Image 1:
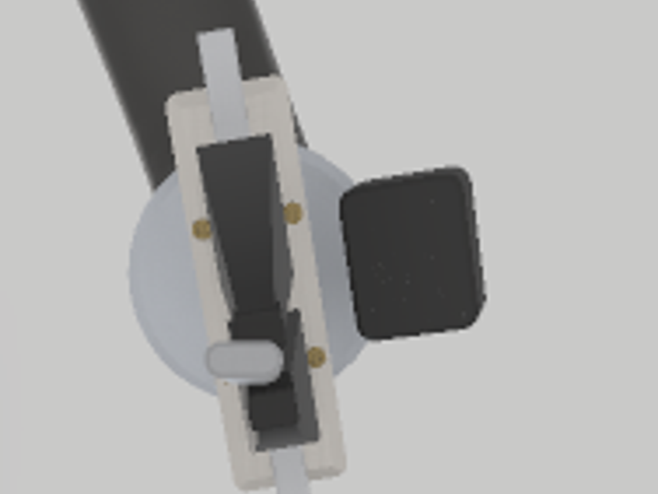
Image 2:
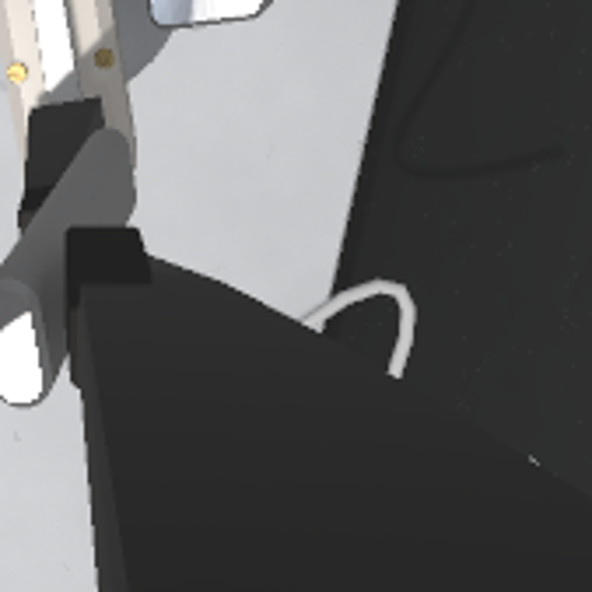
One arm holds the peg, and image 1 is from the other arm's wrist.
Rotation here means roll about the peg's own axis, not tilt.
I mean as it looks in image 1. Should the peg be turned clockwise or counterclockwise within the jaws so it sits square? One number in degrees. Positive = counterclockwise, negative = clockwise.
10
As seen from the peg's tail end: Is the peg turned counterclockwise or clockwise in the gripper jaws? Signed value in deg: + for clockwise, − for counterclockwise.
-10
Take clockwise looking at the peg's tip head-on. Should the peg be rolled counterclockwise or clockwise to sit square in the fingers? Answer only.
counterclockwise
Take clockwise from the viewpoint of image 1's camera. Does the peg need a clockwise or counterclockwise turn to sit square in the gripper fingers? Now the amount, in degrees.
counterclockwise, 10°
